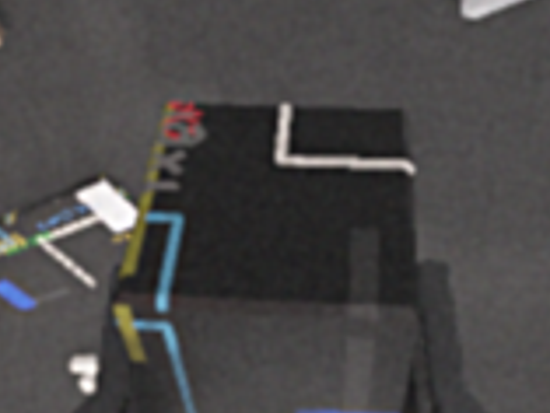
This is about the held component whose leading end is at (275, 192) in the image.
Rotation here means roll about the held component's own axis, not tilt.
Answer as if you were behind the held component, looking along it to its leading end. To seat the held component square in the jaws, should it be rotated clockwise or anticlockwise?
Clockwise

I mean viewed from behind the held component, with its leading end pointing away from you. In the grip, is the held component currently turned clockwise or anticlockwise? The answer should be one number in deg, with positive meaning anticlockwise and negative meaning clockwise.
4

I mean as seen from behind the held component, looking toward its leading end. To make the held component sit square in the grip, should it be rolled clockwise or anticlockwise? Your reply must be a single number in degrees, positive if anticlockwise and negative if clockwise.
-4

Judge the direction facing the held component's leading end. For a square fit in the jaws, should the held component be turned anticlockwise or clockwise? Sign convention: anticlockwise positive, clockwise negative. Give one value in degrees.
4
